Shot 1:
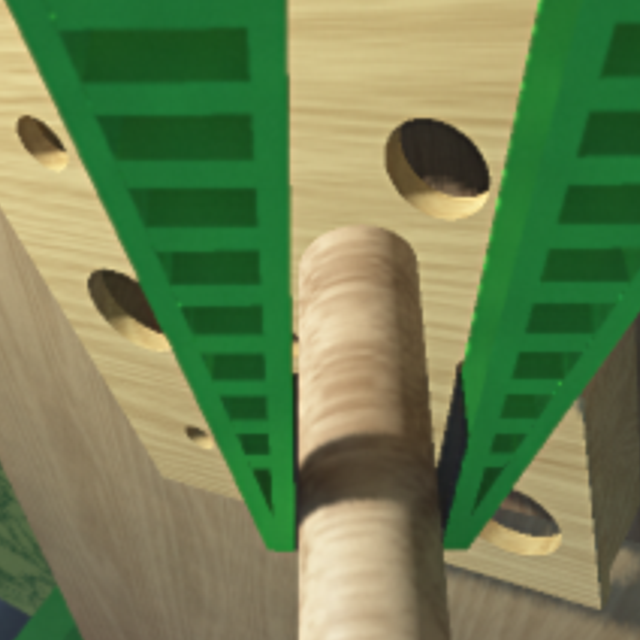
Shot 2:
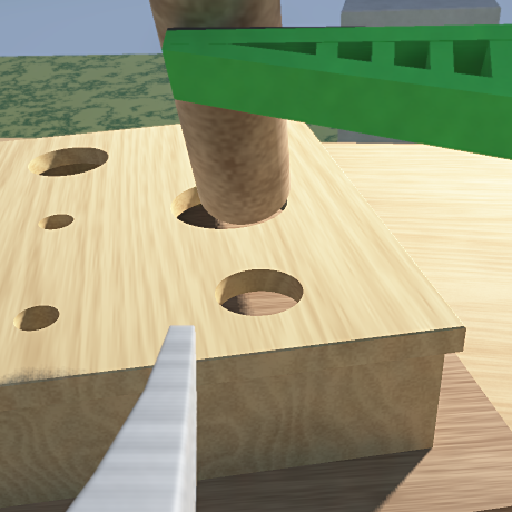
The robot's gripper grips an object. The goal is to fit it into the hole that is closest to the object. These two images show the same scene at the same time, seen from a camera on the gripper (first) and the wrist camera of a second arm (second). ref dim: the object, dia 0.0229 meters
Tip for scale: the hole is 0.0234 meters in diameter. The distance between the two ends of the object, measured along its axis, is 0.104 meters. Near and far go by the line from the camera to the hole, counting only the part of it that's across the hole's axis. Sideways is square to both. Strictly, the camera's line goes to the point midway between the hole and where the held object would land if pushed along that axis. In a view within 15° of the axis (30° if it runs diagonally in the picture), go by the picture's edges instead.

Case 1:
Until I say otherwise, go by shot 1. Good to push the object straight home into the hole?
No. Tilt the object's back end 26.7° left and 13.6° away from the camera, pivoting on its tip. Move the object 1.0 mm right and 3.6 mm toward the camera. Then guide it straight in.
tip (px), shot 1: (358, 271)
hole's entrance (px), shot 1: (436, 170)
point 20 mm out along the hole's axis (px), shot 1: (391, 233)
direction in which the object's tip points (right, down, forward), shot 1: [0.01, -0.85, 0.52]
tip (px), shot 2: (244, 186)
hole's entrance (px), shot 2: (258, 291)
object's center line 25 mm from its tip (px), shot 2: (233, 115)
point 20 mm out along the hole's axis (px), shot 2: (256, 223)
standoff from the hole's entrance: 29.0 mm
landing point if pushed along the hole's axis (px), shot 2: (248, 286)
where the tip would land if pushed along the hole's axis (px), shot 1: (424, 179)
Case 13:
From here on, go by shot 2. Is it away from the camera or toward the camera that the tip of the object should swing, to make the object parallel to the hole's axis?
toward
